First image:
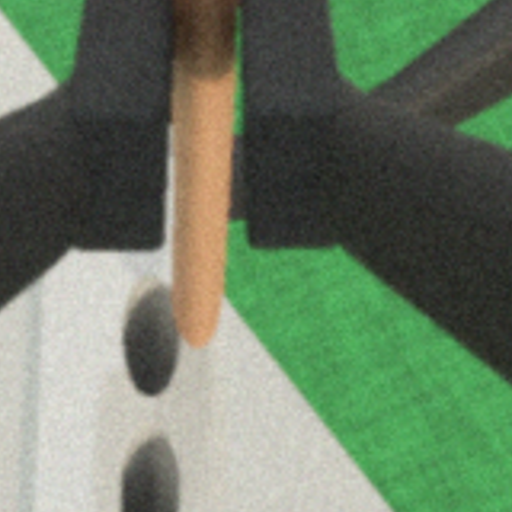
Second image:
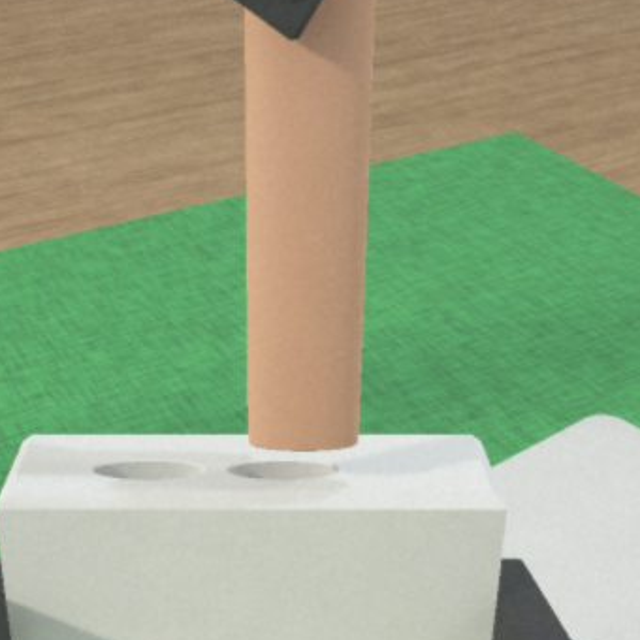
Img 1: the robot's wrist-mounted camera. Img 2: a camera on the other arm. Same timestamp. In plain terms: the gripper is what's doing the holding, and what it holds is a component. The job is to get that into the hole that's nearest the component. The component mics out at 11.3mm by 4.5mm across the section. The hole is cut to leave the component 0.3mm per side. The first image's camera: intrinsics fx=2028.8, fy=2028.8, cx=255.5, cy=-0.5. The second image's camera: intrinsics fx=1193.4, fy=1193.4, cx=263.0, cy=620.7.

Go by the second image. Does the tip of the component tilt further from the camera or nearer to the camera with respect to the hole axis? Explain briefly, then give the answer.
Tip at (303, 444)
30 mm back along its center line: (307, 130)
If it were straight, that would be at (309, 132)
The difference has a component of 2.8 px further from the camera
At about 1.93 px/mm, that's 2.8 / 1.93 = 1.5 mm
Its tail end leans asin(1.5 / 30) = 3° that way, so its tip points nearer to the camera
So: nearer
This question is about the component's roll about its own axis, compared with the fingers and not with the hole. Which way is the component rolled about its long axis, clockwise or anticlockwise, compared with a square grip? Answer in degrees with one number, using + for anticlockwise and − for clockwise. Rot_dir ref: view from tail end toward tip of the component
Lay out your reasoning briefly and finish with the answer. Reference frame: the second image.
Across its tip, its midline runs from (249, 444) to (356, 444)
Square in the fingers, that would run from (249, 444) to (356, 444)
So it's rolled about 0°
So: 0
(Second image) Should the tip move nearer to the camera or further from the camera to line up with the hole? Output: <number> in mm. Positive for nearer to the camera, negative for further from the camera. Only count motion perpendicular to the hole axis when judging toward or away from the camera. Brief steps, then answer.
The second image: tip at (303, 444), hole at (283, 469)
The first image: tip at (197, 290), hole at (151, 333)
Let g be the gap along the axis, d the offset away from the second image's camera, and s the offset to the right in the second image
s ≈ 2.1 mm
In the second image it looks 2.5 mm out along the axis: 0.91 g + 0.41 d = 2.5
In the first image it looks 3.6 mm across the axis (right is positive): -1.0 d - 0.06 s = 3.6
Solving: g = 4.4 mm, d = -3.7 mm
So: -3.7
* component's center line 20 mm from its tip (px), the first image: (201, 170)
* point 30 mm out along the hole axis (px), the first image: (169, 152)
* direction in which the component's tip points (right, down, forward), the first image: [-0.04, 0.59, 0.81]
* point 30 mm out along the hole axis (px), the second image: (285, 176)
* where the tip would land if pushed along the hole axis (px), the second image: (302, 484)
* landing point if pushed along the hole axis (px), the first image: (194, 314)
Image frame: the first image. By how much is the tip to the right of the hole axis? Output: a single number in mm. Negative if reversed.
+3.5
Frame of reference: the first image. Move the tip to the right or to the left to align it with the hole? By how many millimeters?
3.5 mm left
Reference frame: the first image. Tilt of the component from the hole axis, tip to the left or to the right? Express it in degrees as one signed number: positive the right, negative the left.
+3
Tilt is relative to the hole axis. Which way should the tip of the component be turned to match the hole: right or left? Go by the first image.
Left
